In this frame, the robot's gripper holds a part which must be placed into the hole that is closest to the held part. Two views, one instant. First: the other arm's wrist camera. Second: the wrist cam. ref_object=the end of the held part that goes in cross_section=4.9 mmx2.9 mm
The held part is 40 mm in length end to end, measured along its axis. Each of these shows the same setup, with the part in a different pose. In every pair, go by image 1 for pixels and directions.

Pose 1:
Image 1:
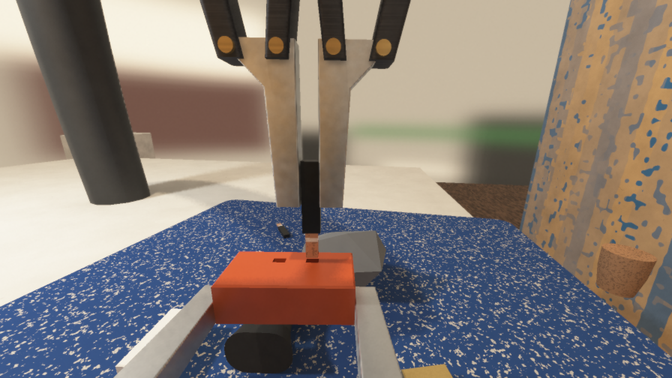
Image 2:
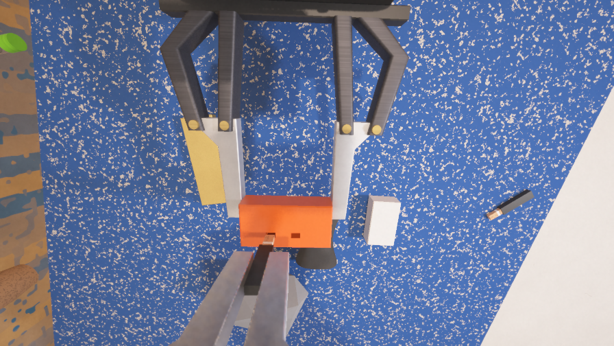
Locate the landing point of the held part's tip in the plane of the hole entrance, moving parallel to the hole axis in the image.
(312, 260)

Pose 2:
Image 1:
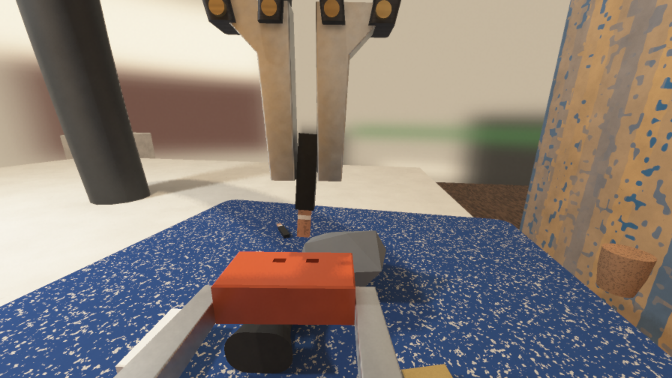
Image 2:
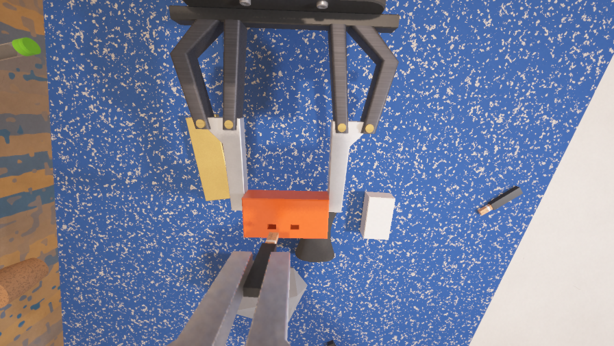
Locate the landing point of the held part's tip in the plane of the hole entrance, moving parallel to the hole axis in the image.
(304, 262)

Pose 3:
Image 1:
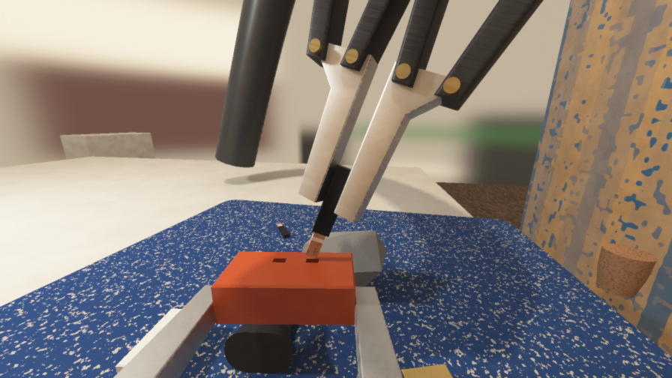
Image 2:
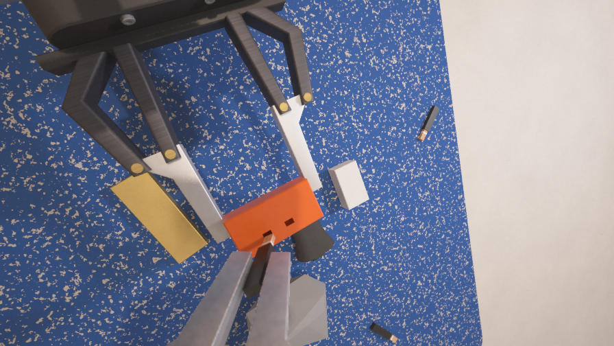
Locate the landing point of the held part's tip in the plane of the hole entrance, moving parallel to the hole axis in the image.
(311, 258)

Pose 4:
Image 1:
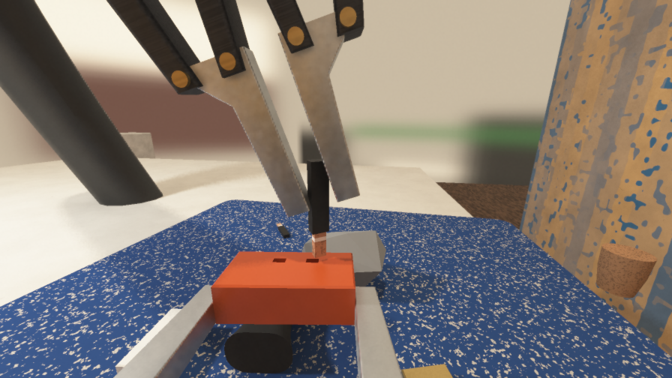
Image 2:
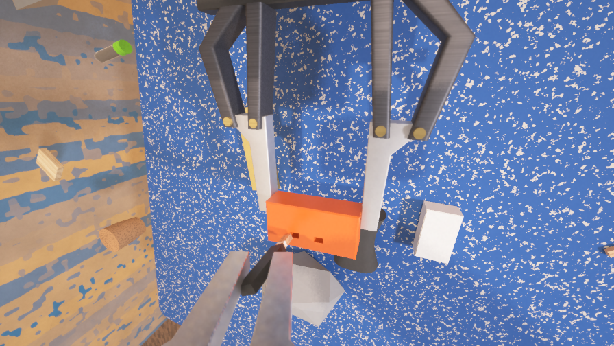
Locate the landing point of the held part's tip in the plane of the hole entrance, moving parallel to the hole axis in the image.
(319, 260)

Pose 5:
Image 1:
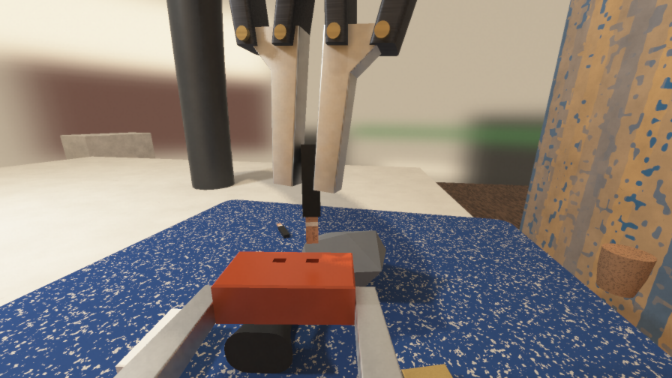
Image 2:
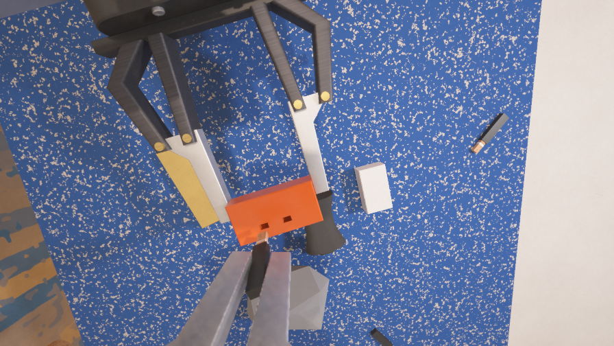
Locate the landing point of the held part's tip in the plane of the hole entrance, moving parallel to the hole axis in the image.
(312, 259)
